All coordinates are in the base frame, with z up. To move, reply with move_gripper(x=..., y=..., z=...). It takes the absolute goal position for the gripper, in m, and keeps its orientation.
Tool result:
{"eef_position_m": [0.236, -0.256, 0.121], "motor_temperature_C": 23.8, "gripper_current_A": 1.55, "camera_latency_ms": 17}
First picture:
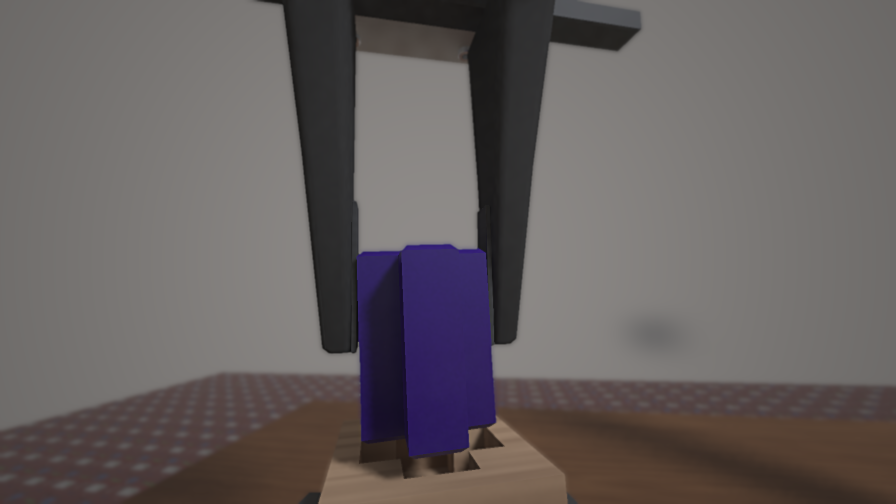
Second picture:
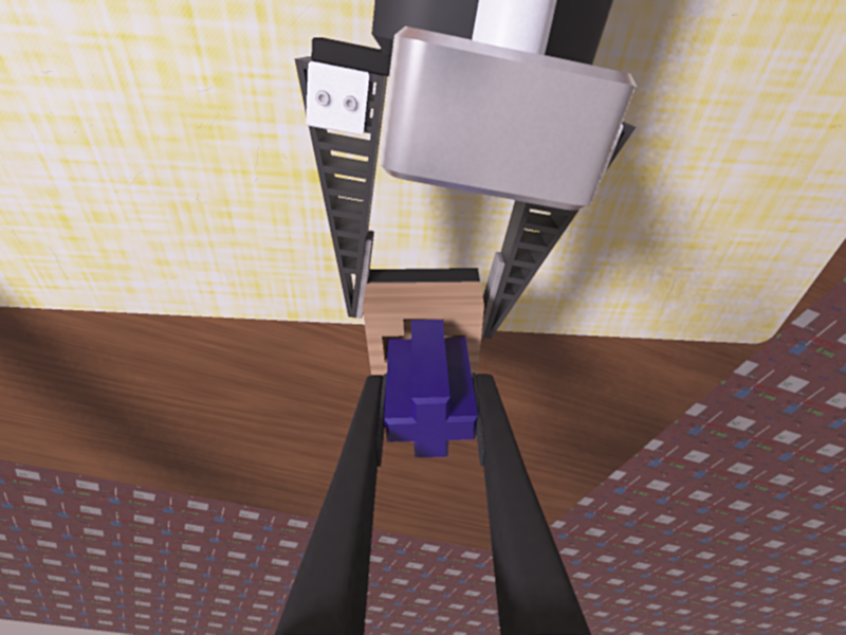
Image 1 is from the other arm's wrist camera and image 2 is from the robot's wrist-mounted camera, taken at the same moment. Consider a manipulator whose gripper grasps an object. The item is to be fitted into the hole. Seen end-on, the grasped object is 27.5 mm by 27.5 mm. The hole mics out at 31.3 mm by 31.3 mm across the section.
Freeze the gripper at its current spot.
move_gripper(x=0.236, y=-0.256, z=0.121)
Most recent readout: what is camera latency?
17 ms
